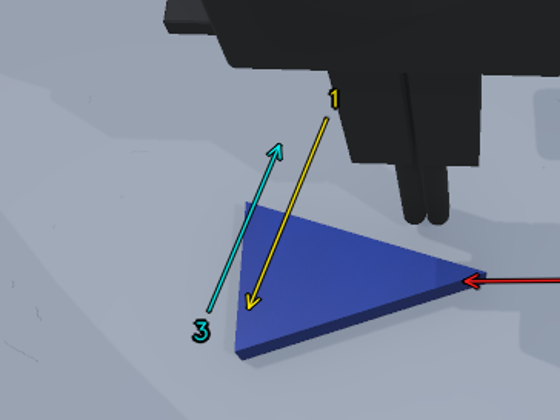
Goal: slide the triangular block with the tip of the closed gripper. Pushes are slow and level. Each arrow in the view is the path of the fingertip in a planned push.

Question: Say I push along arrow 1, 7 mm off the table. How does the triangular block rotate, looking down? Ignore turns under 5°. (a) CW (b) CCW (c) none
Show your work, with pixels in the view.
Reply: The push goes from (326, 118) to (248, 308).
In the view, it goes mostly down.
The center of mass is at (324, 279).
The push's line passes left of the center of mass.
Pushing down, left of the center of mass, turns it counterclockwise.
Answer: b
